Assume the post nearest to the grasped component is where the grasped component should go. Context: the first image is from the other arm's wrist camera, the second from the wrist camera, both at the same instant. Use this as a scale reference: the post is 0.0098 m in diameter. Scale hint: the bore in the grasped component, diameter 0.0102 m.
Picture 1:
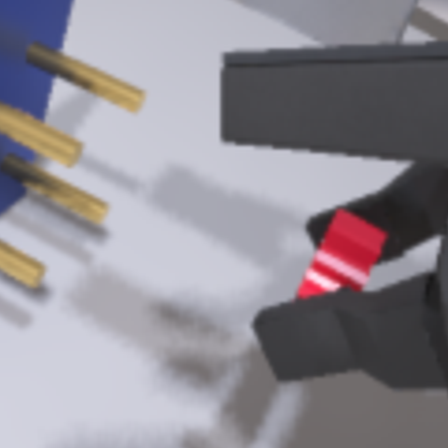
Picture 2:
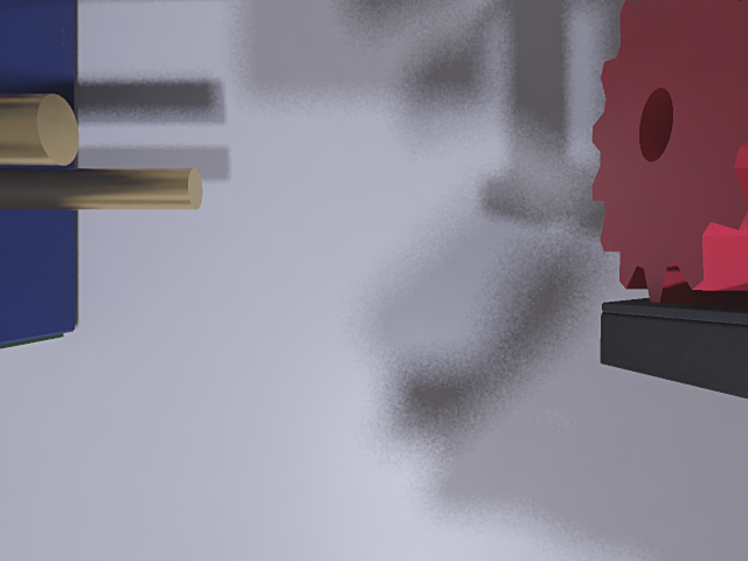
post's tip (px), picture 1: (76, 155)
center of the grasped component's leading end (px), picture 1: (302, 280)
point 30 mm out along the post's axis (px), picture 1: (155, 195)
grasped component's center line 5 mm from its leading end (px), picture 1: (316, 288)
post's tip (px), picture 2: (59, 130)
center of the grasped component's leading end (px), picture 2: (655, 125)
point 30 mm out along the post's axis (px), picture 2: (268, 129)
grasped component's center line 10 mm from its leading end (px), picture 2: (727, 125)
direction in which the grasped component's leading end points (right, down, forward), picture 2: [-1.00, -0.01, 0.03]
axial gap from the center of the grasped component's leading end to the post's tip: 8.46 cm
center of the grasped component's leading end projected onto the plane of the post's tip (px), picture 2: (69, 127)
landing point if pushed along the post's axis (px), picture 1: (75, 160)
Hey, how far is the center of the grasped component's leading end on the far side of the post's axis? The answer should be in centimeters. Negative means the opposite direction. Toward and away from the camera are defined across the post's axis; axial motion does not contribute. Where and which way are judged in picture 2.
0.27
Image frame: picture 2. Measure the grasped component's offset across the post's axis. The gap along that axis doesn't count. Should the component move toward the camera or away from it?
toward
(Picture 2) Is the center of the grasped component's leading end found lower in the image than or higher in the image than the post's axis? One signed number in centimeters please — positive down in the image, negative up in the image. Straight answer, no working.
-0.03
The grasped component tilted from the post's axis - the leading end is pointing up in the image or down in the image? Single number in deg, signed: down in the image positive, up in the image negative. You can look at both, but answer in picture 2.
0
